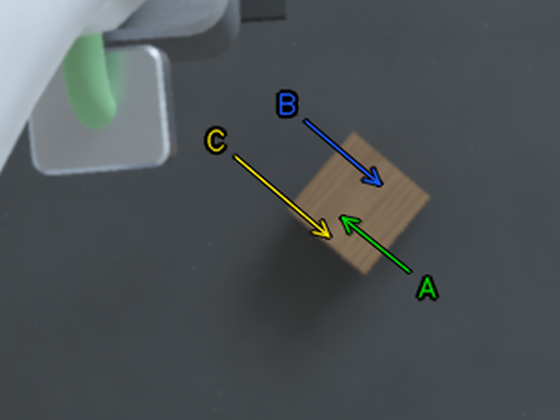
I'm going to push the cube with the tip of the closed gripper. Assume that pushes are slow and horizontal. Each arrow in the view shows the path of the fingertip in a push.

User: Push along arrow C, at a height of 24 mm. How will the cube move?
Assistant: It slides, and turns counterclockwise by about 40° (seen from above).
